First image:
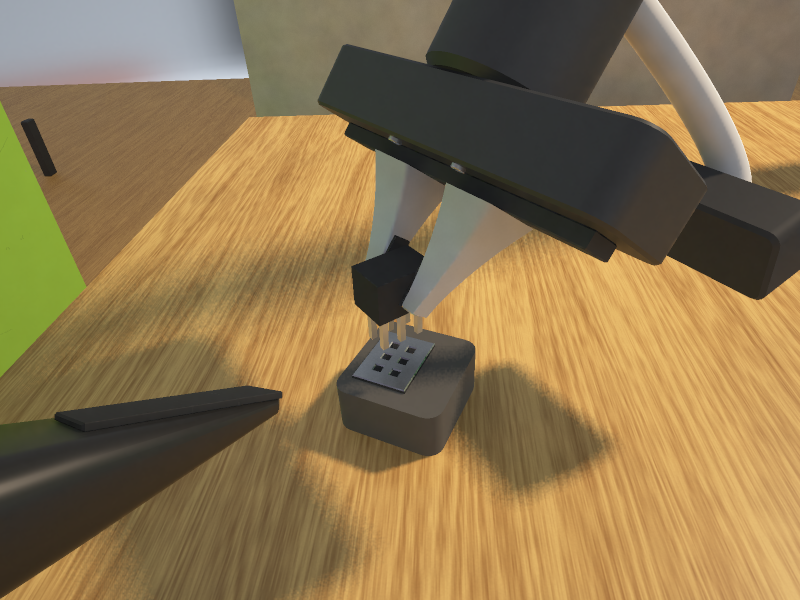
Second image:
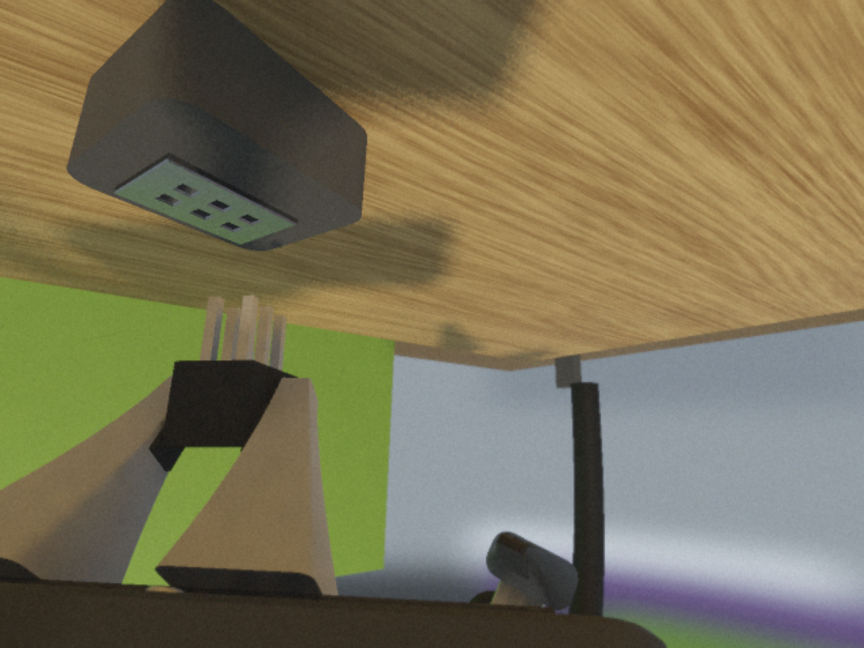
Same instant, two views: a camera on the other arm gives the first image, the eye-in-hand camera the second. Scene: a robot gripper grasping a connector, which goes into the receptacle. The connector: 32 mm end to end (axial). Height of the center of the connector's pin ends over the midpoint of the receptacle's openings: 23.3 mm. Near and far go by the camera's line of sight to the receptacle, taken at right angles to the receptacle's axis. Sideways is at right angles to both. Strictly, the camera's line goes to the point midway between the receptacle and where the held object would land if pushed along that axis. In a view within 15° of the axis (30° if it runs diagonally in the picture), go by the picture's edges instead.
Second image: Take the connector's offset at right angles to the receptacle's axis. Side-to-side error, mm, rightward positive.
12 mm
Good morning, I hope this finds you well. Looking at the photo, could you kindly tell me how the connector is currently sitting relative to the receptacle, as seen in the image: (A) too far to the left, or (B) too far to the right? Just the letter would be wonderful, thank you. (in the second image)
B
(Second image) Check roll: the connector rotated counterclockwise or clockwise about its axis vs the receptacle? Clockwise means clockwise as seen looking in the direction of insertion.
clockwise
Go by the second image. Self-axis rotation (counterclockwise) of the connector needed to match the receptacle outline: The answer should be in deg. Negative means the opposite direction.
29
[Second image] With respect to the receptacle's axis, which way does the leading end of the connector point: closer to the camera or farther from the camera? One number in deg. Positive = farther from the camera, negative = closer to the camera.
1
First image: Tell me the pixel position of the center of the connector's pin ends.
(395, 333)
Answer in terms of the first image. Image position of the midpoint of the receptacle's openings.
(394, 358)
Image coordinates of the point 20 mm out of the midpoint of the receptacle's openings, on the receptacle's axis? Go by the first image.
(392, 322)
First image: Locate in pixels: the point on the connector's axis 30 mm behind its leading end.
(393, 270)
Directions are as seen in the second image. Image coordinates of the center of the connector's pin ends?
(250, 307)
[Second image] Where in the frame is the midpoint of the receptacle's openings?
(210, 210)
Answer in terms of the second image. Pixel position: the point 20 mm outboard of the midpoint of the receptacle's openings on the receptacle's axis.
(198, 287)
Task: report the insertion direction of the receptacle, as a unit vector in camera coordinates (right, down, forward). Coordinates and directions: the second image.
[0.03, -0.97, 0.25]
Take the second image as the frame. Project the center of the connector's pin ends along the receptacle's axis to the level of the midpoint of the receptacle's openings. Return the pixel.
(262, 220)
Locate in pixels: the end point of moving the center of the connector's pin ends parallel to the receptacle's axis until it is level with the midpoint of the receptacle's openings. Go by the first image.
(398, 377)
